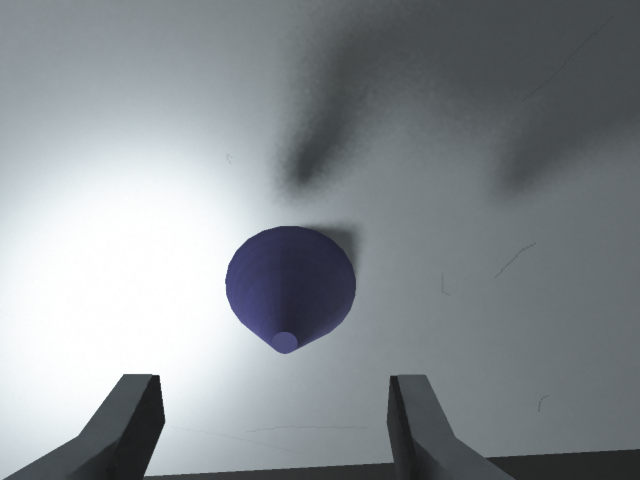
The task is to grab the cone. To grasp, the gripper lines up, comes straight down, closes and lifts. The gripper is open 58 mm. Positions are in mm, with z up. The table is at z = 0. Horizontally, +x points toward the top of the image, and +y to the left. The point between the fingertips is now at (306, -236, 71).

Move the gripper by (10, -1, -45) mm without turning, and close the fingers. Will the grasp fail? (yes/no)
yes

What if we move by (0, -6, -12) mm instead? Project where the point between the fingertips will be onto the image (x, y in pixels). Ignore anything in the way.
(301, 369)

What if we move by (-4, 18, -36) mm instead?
(230, 336)

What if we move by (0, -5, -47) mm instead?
(299, 309)

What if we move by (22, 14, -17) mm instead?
(226, 294)

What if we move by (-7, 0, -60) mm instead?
(288, 308)

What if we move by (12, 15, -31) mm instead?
(234, 300)

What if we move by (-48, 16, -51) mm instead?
(249, 414)

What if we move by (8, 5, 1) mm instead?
(254, 375)
